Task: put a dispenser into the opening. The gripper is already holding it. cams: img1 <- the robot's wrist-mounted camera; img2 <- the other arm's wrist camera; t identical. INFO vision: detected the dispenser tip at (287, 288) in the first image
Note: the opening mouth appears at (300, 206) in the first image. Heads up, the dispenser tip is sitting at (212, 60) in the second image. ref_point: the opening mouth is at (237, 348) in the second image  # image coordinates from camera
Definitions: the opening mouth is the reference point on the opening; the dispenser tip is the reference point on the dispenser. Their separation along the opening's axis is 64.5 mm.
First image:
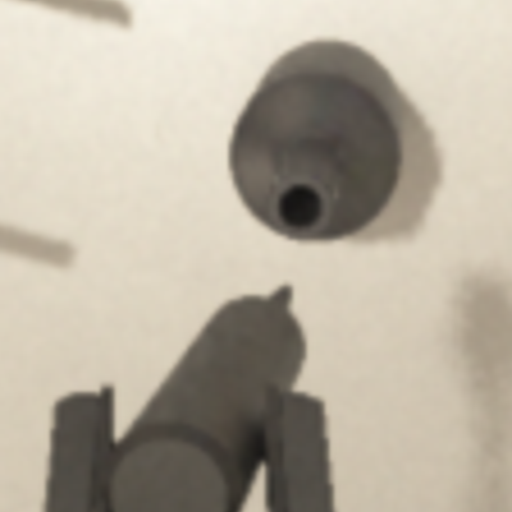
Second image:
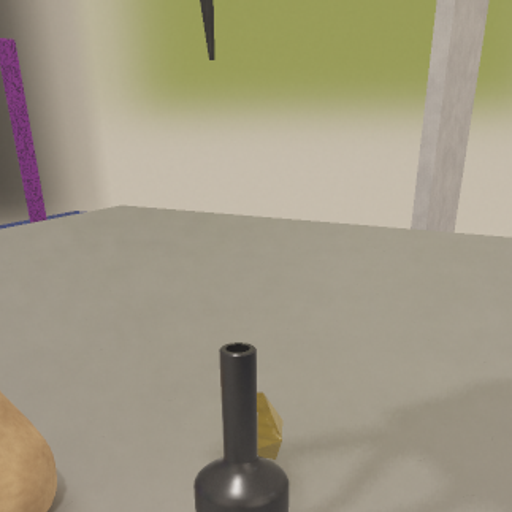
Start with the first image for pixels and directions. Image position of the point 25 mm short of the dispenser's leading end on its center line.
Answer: (262, 331)
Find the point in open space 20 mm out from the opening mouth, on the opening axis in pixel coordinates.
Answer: (291, 235)
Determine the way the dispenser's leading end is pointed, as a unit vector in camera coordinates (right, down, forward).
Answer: [0.15, -0.09, 0.99]
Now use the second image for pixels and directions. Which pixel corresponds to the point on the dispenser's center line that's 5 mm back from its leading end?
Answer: (209, 31)
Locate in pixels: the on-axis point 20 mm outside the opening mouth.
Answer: (235, 272)
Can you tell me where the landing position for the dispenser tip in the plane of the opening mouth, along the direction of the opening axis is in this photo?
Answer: (223, 346)
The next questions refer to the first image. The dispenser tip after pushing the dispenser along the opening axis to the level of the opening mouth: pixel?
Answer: (315, 183)
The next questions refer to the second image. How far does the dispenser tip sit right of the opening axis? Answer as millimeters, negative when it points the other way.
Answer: -3.8
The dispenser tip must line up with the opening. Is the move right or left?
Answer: right
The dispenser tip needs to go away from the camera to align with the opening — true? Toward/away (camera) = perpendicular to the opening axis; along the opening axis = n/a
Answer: no
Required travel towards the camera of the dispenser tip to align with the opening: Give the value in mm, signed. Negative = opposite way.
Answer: 1.5
